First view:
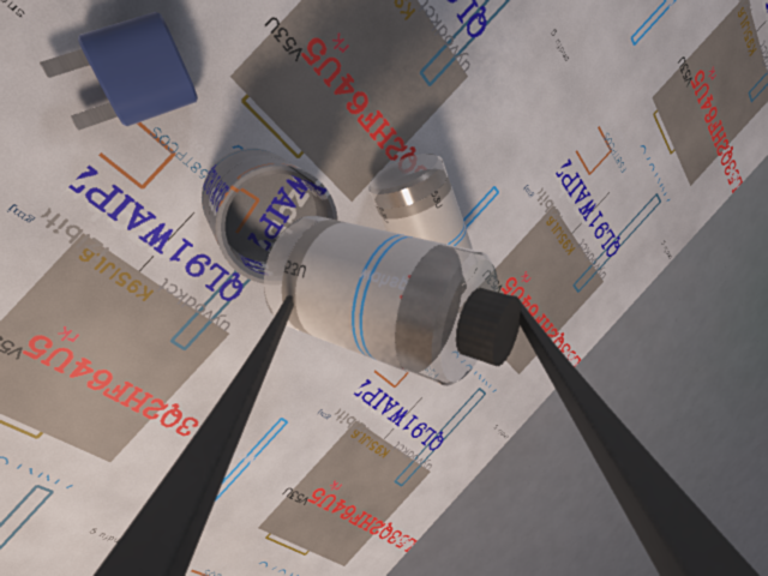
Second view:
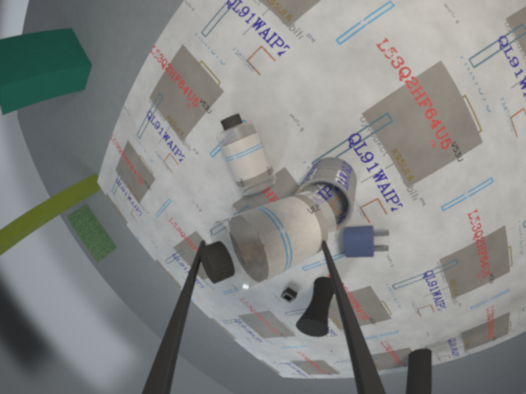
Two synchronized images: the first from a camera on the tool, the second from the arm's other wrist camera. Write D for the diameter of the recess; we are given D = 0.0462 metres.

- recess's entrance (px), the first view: [279, 227]
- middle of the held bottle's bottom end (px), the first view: [302, 271]
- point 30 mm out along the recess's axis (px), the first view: [297, 246]
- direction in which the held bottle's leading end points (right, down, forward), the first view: [-0.82, -0.24, 0.52]
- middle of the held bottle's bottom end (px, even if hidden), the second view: [315, 219]
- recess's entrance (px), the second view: [322, 207]
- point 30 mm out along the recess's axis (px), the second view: [315, 225]
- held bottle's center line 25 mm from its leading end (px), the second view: [289, 231]
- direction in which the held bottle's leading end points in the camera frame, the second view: [0.82, -0.26, 0.51]
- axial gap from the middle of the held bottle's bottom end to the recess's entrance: 35 mm
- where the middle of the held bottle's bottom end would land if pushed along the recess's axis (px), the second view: [323, 198]
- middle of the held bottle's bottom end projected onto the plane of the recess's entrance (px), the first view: [281, 246]
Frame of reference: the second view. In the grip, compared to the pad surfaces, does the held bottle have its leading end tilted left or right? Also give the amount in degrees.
55° right
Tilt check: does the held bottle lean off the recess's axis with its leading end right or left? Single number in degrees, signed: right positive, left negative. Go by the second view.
31
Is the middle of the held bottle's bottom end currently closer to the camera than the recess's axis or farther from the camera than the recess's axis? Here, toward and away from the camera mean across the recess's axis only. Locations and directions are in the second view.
closer
